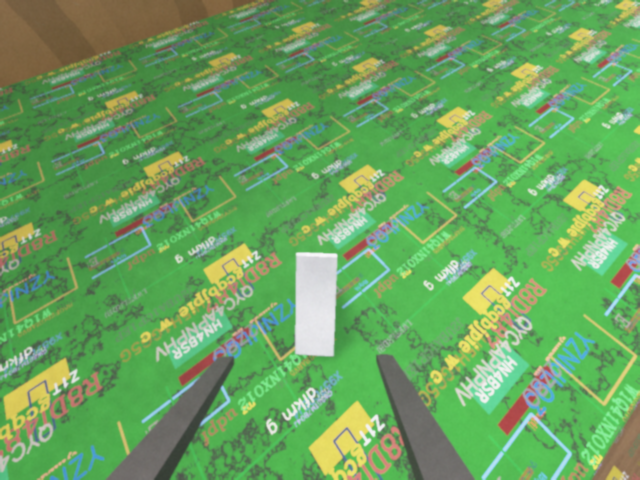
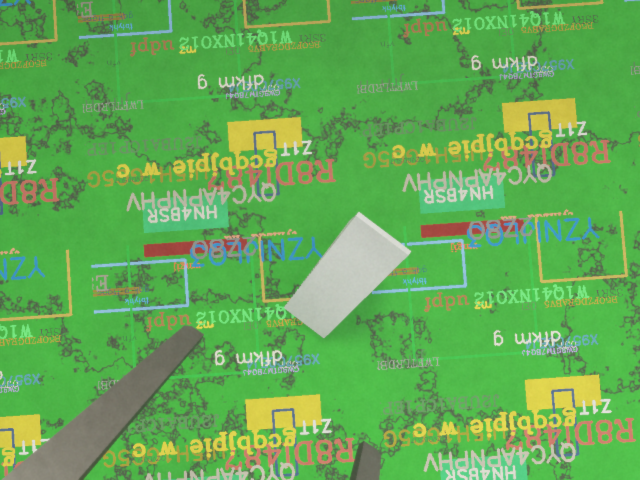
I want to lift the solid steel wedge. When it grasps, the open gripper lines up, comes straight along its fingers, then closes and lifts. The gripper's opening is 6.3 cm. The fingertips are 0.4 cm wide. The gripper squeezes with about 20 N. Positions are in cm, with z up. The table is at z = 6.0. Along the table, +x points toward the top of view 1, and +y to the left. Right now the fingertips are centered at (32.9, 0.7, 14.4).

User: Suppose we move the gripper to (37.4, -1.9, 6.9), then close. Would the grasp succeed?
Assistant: No

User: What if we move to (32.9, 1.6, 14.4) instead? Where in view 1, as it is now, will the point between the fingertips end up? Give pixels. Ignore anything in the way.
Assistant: (284, 358)

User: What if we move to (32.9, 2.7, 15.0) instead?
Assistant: (255, 358)
